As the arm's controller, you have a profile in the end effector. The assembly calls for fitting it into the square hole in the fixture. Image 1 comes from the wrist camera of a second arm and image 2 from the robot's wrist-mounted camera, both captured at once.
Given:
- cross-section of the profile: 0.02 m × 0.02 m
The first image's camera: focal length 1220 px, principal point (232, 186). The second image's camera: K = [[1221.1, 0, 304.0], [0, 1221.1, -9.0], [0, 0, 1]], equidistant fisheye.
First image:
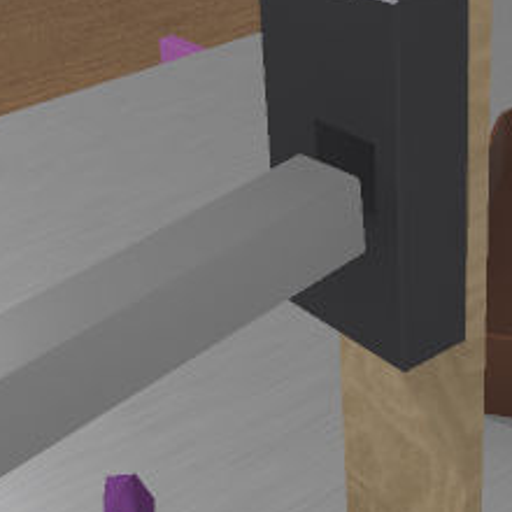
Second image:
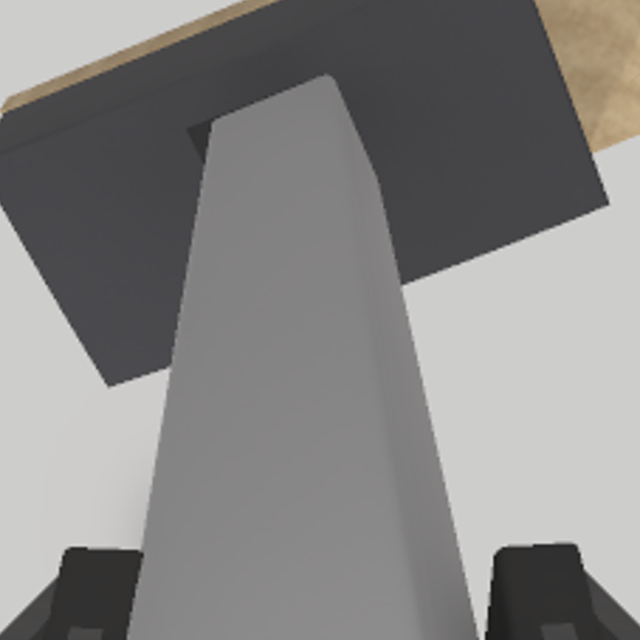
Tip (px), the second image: (295, 155)
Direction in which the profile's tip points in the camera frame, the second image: [-0.02, -0.20, 0.98]
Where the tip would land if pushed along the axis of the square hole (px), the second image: (296, 138)
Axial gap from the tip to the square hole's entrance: 6.4 mm
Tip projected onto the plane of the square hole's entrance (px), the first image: (352, 194)
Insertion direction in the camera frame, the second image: [0.01, -0.29, 0.96]
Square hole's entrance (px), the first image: (345, 172)
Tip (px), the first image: (331, 203)
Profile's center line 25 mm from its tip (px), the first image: (250, 249)
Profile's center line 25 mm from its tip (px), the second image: (298, 216)
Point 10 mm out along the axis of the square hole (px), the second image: (271, 188)

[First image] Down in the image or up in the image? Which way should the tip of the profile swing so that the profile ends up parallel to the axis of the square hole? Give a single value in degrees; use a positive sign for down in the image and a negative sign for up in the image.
+6

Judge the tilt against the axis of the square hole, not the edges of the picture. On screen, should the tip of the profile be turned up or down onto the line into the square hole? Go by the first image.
down
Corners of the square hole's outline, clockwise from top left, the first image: (314, 118), (374, 144), (376, 227), (318, 197)

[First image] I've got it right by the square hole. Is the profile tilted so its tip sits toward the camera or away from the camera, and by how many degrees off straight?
Tip away from the camera, 2°

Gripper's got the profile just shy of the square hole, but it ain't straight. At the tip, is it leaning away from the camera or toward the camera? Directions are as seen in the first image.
Away
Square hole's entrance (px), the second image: (273, 160)
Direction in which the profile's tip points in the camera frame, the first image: [0.75, -0.40, 0.53]
